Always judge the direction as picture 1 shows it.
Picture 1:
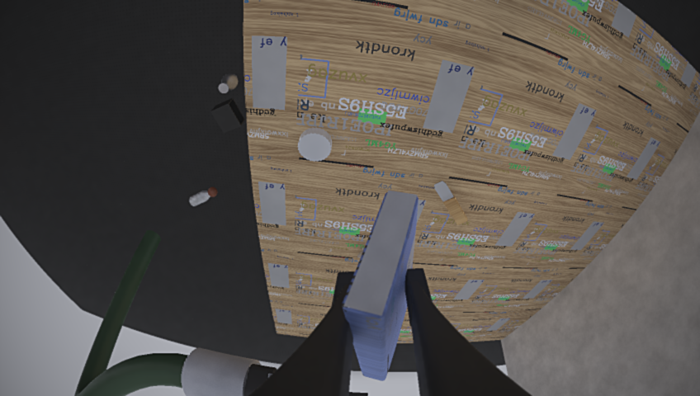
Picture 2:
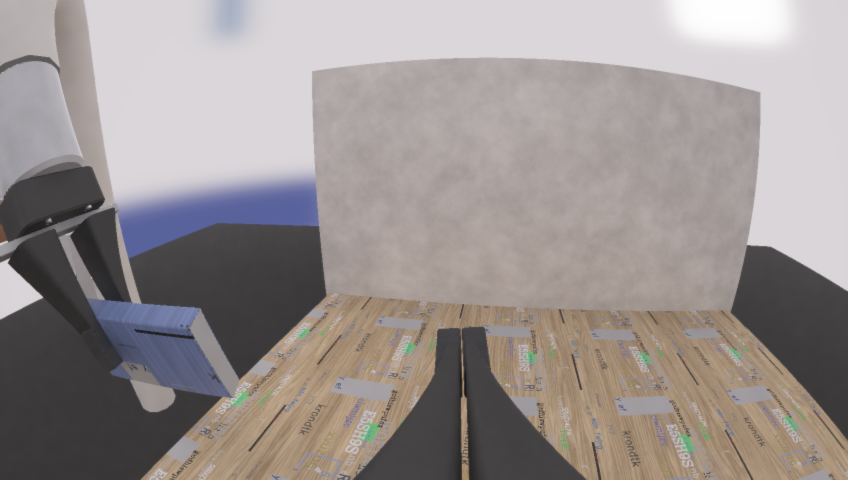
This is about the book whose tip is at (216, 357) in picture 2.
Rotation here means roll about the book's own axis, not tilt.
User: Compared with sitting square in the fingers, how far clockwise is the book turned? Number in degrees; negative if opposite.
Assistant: +17.8

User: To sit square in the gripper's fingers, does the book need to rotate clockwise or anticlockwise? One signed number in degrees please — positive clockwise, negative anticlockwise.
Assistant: -17.8
